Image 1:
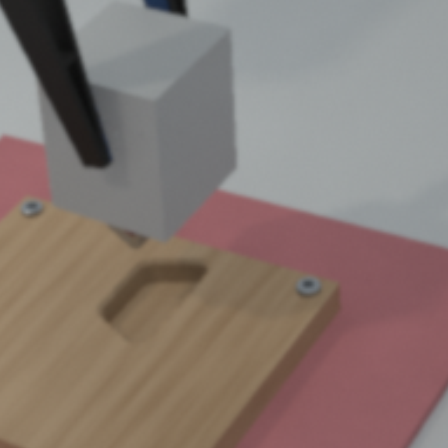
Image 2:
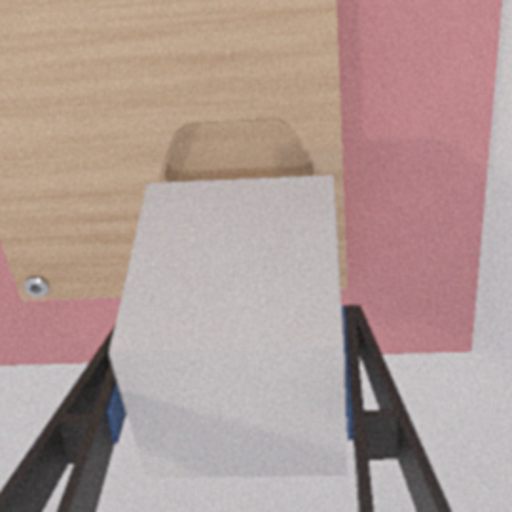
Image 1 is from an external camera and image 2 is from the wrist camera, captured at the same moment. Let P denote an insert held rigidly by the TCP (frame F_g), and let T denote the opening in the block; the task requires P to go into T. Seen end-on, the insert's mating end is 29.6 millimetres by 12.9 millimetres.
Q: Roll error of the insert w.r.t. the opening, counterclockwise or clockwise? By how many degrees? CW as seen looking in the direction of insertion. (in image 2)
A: Clockwise, 0.7°
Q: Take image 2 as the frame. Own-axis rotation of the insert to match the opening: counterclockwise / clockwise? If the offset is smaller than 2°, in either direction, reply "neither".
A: neither
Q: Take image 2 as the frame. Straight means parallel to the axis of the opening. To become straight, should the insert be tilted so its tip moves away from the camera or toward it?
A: It should be tilted so its tip moves away from the camera.
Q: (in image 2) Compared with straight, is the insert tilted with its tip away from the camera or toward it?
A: It's tilted with its tip toward the camera.
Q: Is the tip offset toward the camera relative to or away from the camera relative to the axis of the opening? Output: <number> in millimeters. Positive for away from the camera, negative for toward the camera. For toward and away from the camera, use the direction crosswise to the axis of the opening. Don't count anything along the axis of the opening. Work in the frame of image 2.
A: -0.9
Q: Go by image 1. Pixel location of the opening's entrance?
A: x=149, y=293
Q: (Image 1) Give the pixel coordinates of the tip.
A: x=147, y=210
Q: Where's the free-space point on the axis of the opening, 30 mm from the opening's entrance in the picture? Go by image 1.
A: x=136, y=194
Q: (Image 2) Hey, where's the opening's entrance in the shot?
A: x=235, y=156
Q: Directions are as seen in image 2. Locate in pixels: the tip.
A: x=248, y=220
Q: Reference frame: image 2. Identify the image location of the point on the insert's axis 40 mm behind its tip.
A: x=237, y=389
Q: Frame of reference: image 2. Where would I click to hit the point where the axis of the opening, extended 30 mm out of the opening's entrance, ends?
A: x=225, y=247
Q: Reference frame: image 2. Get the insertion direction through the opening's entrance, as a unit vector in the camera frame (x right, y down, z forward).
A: [0.05, -0.60, 0.80]
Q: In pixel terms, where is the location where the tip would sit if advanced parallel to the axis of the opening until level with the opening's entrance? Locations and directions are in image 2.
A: x=254, y=154
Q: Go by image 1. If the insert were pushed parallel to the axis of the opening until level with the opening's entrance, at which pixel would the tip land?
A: x=156, y=284
